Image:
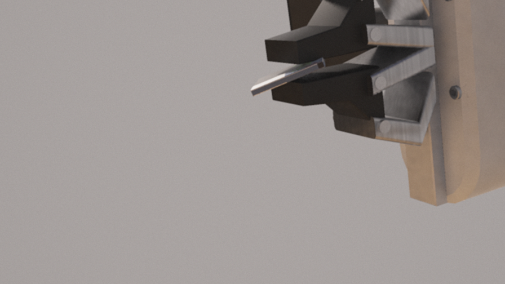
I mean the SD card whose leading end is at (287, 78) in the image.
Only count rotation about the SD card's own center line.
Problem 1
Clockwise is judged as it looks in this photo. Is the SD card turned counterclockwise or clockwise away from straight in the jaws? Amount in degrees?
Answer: counterclockwise, 15 degrees
